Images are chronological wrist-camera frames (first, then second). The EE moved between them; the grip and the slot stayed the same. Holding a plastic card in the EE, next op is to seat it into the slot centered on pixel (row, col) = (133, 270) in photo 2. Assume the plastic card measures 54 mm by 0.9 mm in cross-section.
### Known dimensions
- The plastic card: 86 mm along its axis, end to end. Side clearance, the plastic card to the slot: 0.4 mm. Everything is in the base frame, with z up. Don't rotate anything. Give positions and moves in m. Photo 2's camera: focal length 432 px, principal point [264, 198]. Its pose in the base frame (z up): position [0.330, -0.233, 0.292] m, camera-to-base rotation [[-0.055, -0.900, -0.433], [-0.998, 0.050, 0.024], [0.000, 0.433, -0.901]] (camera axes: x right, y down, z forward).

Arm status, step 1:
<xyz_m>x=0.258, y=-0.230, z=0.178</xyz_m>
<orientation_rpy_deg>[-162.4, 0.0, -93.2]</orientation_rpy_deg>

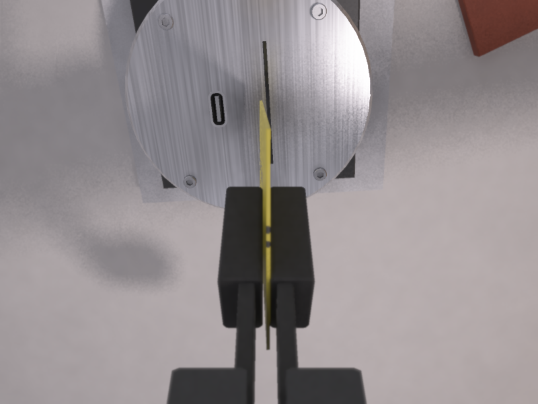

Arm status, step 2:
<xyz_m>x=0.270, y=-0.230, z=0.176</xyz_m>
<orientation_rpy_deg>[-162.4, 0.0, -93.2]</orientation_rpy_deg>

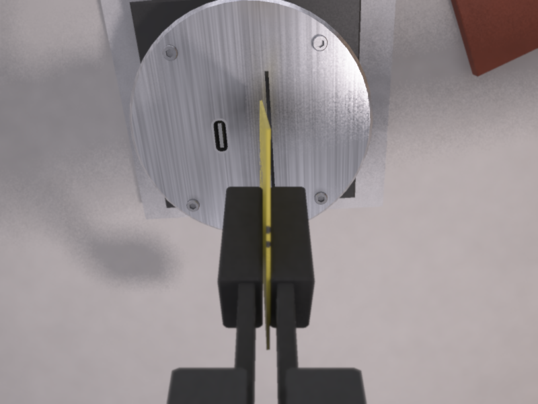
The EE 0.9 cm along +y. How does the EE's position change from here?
x=0.000, y=0.009, z=0.000
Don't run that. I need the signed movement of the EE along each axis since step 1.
x=0.012, y=0.000, z=-0.002
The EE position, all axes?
x=0.270, y=-0.230, z=0.176
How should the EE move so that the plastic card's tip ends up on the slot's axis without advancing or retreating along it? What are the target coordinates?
x=0.277, y=-0.234, z=0.176
